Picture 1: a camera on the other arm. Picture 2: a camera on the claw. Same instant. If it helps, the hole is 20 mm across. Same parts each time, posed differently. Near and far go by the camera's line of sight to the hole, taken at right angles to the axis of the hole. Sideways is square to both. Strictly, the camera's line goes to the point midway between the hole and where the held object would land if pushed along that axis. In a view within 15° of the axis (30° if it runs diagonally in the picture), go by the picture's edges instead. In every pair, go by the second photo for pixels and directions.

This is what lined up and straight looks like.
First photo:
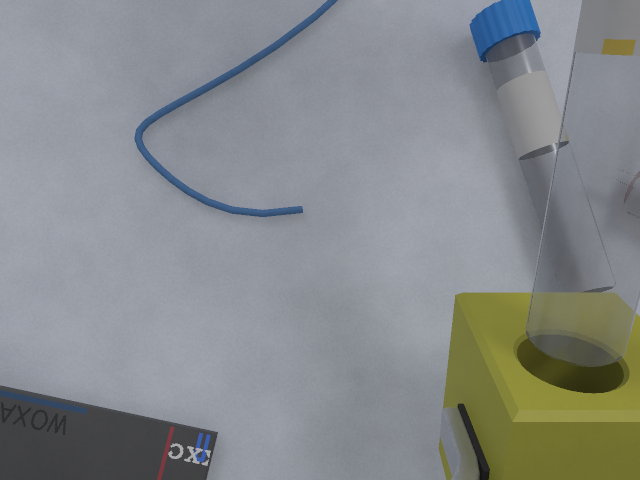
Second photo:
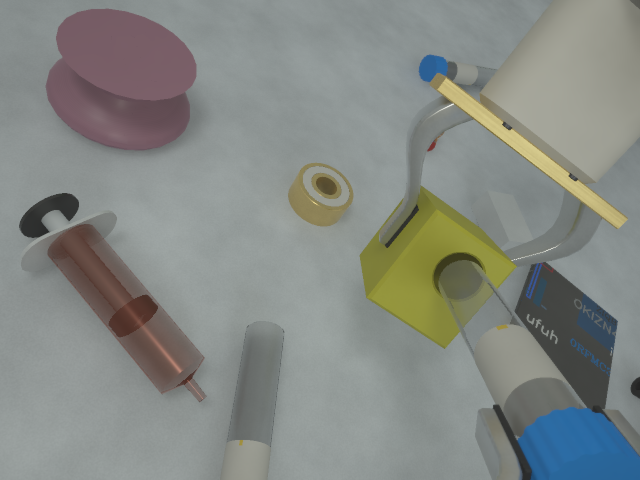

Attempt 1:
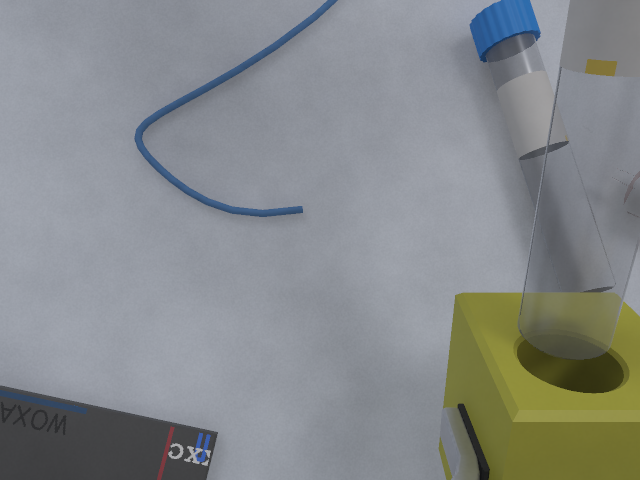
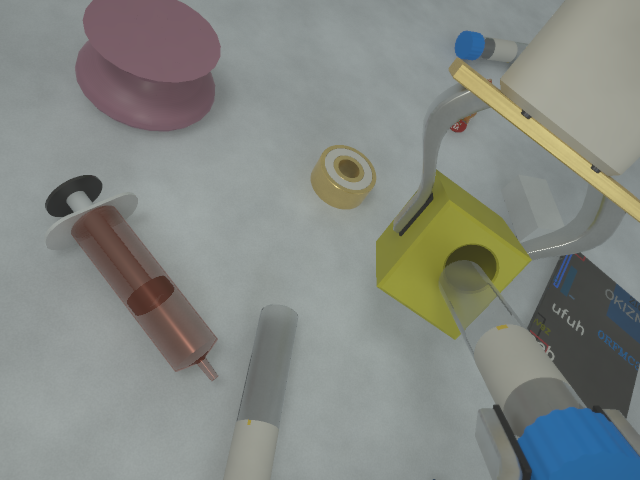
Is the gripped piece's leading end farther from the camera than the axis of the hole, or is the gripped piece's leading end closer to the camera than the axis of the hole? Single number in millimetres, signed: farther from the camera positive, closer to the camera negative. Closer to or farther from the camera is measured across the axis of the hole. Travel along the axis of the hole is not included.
2
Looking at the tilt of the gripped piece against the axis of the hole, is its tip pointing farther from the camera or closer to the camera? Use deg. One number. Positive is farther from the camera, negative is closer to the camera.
0.7
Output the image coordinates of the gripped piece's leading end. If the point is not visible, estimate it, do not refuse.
(461, 281)

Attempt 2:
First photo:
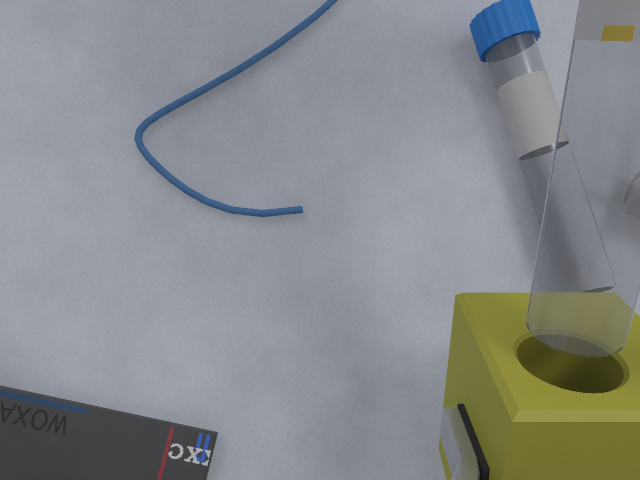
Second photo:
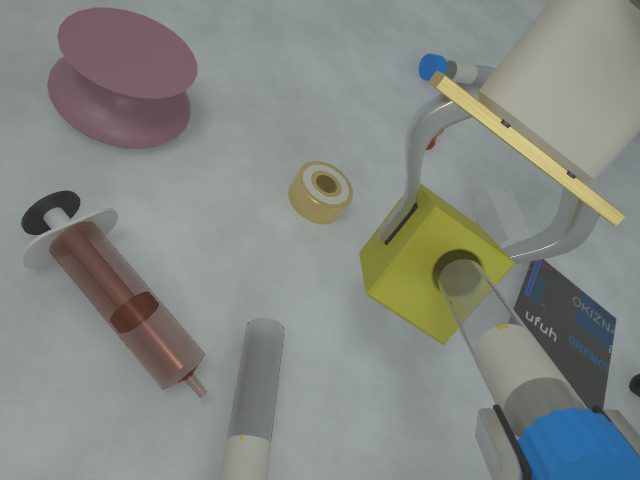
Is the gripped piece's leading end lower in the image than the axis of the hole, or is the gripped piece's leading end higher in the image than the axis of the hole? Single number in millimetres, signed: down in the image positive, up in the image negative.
0
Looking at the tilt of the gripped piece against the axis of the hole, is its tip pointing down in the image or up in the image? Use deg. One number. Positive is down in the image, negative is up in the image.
-0.2
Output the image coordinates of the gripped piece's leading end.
(461, 280)

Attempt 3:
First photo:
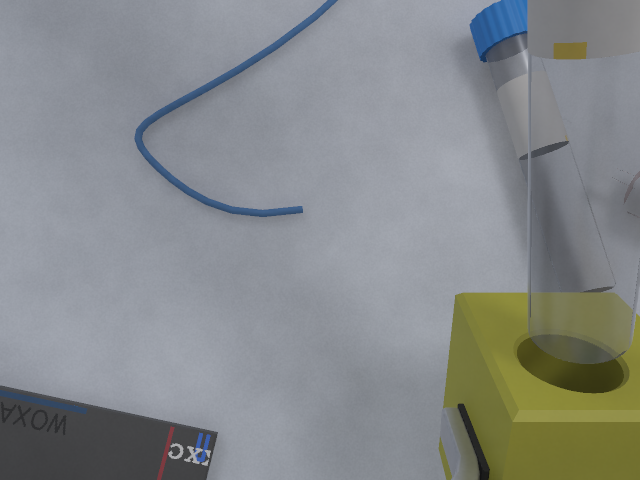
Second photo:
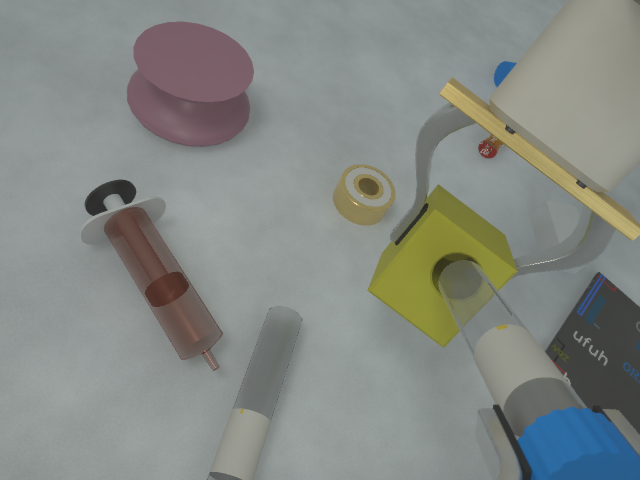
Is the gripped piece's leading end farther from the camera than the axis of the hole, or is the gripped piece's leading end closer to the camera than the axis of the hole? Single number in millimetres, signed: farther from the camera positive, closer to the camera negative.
-1
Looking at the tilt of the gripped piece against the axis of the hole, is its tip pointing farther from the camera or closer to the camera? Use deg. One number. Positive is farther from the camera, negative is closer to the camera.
-2.2
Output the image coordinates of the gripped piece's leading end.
(461, 281)
